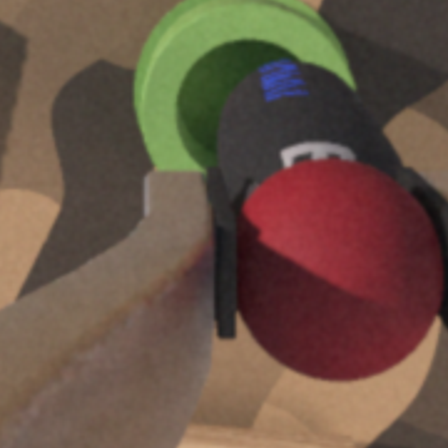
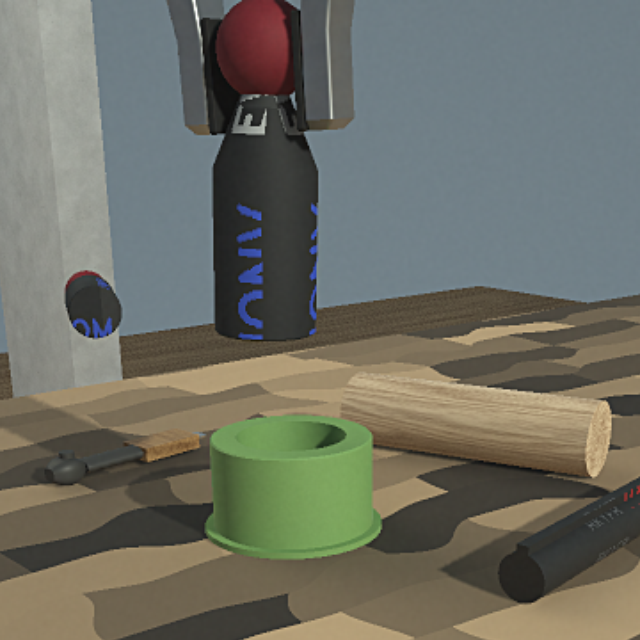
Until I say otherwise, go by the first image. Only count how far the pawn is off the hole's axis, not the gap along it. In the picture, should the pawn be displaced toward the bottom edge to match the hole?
Yes
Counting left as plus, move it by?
5 mm
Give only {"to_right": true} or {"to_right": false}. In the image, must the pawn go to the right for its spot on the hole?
{"to_right": false}
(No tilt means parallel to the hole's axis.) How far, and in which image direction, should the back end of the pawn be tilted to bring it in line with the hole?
2° to the right
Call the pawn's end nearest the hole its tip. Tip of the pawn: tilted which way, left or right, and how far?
2° to the right
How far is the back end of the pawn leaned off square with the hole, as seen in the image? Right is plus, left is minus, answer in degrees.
-2°
